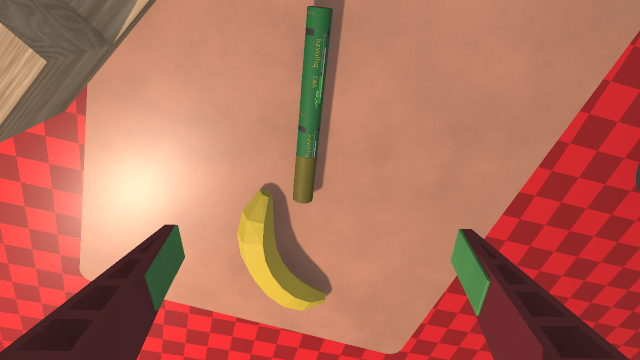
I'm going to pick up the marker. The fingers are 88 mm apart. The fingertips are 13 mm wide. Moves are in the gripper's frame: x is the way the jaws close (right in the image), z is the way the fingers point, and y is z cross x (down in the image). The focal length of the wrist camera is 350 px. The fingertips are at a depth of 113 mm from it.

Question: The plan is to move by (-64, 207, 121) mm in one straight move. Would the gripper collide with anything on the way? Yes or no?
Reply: No
